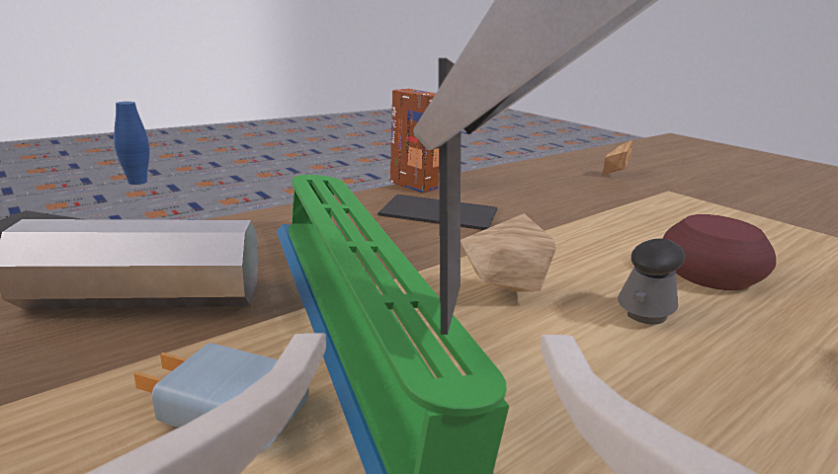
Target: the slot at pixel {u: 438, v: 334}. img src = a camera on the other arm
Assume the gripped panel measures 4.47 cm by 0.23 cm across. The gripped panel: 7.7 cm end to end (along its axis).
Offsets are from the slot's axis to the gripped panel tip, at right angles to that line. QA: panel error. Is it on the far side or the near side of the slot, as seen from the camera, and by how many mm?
Far side, 4 mm
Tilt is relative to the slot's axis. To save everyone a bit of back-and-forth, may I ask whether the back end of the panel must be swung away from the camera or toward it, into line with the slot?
Toward
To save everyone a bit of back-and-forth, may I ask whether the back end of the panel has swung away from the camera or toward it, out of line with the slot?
Away
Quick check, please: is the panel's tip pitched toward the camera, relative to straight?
Yes
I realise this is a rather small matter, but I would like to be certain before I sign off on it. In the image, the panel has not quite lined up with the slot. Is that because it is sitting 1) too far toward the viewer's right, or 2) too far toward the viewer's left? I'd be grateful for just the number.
1
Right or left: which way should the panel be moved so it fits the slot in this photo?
left
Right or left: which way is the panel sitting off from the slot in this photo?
right
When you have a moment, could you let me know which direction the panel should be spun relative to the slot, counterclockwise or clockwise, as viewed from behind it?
Counterclockwise
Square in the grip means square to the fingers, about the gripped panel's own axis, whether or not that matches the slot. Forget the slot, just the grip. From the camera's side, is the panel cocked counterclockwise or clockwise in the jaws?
counterclockwise
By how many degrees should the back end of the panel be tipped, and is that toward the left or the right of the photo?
10°, toward the right.
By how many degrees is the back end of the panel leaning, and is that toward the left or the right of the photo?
10°, toward the left.
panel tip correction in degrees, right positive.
-10
